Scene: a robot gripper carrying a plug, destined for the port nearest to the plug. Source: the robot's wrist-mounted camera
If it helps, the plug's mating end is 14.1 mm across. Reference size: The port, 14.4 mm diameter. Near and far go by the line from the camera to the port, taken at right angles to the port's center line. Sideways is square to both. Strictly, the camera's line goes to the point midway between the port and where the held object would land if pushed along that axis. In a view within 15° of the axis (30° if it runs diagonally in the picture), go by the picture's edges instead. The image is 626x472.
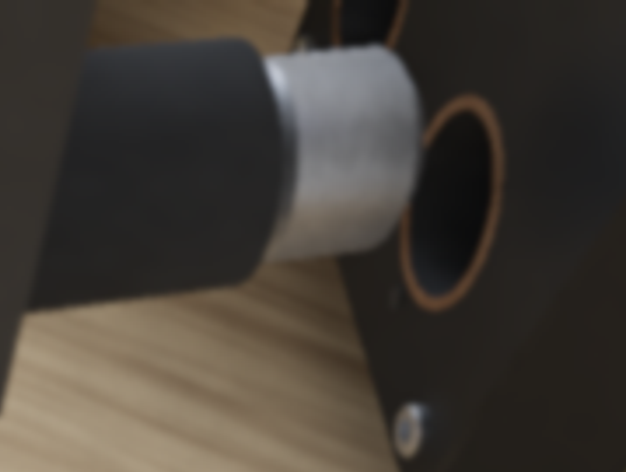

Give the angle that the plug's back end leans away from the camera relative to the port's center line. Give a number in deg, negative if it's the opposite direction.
-7
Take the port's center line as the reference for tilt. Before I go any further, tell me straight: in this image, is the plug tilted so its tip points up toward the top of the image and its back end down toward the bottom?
Yes
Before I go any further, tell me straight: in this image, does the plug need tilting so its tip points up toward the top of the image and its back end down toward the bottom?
No
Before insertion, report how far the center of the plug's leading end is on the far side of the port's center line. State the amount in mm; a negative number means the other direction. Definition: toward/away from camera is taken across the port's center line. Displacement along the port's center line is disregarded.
-3.5
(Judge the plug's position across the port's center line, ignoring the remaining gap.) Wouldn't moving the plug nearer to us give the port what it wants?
No
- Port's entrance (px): (448, 206)
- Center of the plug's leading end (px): (388, 149)
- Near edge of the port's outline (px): (492, 208)
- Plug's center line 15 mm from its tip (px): (217, 169)
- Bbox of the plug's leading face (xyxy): [355, 77, 425, 218]
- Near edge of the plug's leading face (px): (424, 147)
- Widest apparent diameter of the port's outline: 193 px
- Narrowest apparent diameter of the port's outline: 83 px
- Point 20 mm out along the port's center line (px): (223, 206)
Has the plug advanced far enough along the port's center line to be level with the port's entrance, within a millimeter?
No
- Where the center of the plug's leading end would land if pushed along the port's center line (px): (479, 150)
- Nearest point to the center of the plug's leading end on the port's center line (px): (361, 206)
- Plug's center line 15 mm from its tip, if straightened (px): (209, 148)
